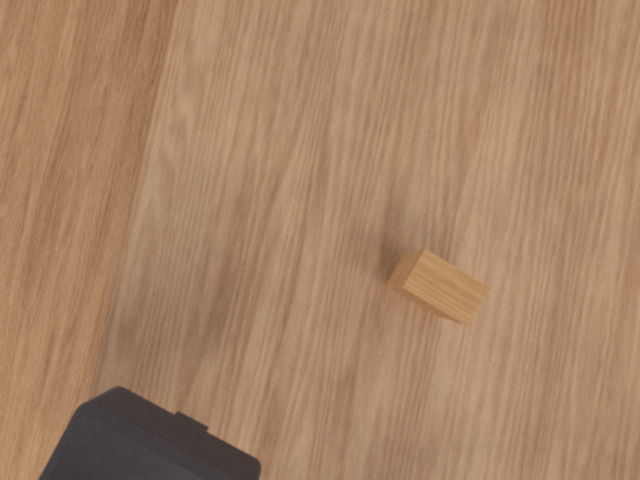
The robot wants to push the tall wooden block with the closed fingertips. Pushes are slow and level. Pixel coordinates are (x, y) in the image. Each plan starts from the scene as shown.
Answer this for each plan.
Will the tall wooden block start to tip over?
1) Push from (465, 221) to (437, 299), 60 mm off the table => Yes
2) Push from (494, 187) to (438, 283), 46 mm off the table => Yes
